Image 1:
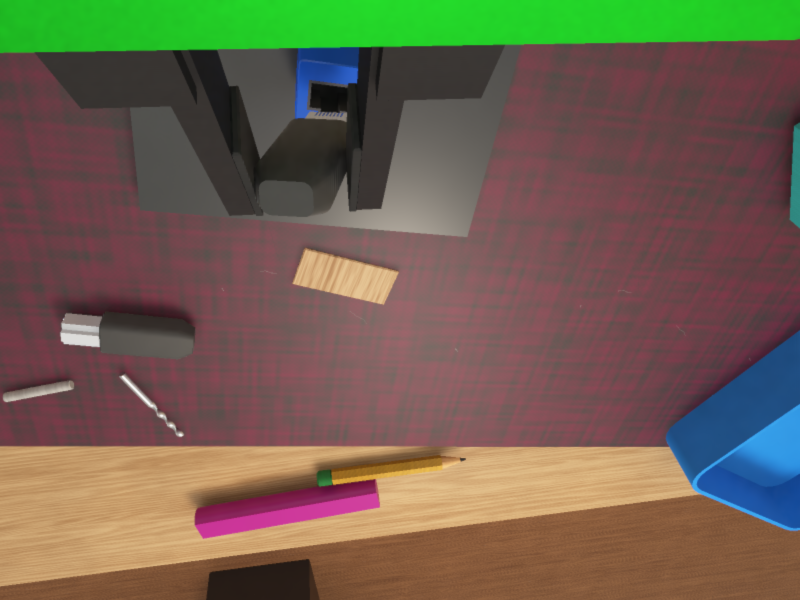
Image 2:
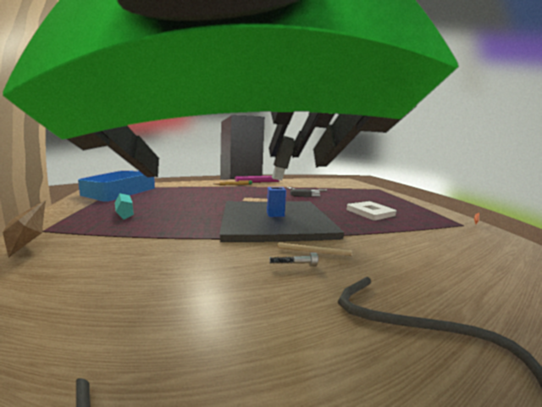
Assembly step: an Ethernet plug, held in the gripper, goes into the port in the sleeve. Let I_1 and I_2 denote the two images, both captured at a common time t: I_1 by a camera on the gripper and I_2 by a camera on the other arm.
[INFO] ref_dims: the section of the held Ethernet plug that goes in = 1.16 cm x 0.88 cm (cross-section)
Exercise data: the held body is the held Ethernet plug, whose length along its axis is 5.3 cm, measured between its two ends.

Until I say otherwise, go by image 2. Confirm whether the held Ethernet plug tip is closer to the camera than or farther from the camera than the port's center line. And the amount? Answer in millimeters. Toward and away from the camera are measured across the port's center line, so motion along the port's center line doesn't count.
3.3 mm farther
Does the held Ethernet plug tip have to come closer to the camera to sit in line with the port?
yes
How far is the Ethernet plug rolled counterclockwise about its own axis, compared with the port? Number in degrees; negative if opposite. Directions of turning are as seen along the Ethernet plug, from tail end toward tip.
+9
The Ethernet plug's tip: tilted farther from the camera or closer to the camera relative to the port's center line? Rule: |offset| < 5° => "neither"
neither
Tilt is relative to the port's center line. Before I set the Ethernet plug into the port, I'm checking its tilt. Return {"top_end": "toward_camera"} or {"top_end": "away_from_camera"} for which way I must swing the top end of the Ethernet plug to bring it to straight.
{"top_end": "away_from_camera"}
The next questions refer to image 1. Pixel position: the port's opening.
(331, 97)
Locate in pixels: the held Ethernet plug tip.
(331, 124)
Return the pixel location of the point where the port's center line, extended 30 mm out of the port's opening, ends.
(335, 142)
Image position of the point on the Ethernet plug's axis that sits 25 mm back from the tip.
(313, 154)
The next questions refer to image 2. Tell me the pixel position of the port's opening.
(276, 188)
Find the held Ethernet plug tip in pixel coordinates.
(276, 178)
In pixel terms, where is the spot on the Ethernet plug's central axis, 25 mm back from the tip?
(282, 159)
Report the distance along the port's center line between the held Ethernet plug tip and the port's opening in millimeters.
10.9 mm
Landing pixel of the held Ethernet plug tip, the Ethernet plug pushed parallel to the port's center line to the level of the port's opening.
(276, 187)
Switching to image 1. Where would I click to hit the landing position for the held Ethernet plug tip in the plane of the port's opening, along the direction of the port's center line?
(329, 108)
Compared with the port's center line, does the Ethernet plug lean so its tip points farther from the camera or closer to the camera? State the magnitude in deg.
7° farther
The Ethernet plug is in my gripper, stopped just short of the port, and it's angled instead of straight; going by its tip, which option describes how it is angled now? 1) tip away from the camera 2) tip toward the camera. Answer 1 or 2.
1
